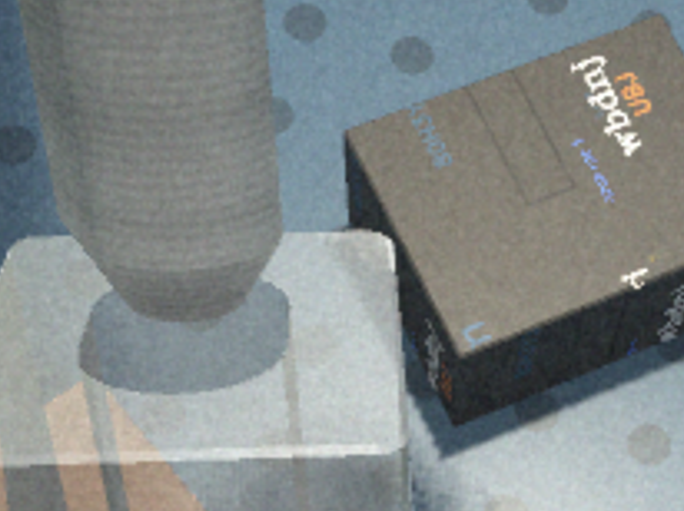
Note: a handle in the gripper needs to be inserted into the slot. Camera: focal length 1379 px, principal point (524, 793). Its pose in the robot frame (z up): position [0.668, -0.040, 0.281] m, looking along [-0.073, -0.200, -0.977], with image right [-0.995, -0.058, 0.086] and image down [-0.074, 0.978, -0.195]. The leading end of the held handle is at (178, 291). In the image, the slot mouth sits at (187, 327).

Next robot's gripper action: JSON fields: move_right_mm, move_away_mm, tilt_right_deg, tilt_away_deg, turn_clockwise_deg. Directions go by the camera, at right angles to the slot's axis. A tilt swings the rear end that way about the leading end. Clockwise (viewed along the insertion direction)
{"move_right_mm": 0.2, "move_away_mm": -0.1, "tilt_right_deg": -1, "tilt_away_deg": -2, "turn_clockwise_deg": 23}
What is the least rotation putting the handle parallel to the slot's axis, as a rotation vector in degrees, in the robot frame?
[-2, 0, 0]
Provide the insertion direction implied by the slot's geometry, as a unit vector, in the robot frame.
[-0.08, 0.59, -0.80]
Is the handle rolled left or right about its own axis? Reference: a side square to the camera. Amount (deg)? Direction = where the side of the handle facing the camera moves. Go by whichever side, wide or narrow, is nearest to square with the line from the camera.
right, 15 deg
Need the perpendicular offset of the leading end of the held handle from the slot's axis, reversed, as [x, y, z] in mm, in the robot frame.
[-0.2, 0.0, 0.0]
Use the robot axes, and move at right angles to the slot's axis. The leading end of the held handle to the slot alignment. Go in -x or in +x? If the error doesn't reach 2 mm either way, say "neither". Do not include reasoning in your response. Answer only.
neither
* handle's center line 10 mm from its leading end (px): (153, 104)
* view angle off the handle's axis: 70 deg
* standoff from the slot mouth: 2 mm
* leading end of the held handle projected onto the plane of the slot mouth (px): (184, 327)
